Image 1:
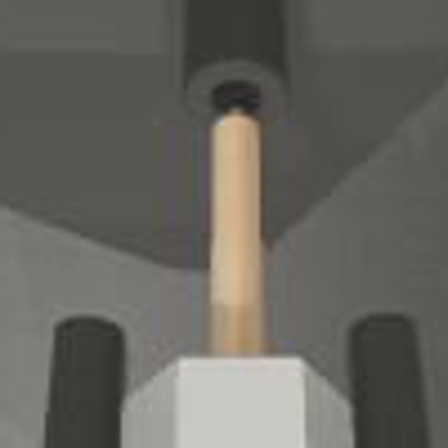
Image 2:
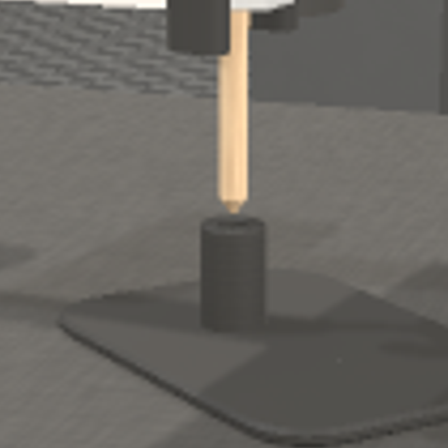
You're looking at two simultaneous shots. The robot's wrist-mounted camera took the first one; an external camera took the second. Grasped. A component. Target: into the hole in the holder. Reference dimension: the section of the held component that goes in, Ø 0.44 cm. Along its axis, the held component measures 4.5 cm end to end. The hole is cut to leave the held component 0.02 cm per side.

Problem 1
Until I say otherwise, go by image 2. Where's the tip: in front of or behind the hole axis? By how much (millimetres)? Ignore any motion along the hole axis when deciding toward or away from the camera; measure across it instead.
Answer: 0.0 mm
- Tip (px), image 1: (235, 110)
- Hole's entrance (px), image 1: (235, 99)
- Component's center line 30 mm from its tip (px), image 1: (236, 367)
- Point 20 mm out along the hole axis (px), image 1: (237, 259)
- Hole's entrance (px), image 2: (233, 222)
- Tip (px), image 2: (233, 213)
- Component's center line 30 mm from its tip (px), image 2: (234, 26)
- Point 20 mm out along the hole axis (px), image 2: (233, 99)
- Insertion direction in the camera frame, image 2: [-0.01, 0.94, 0.35]
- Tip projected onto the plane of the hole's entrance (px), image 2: (233, 222)
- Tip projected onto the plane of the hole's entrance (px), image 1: (235, 99)
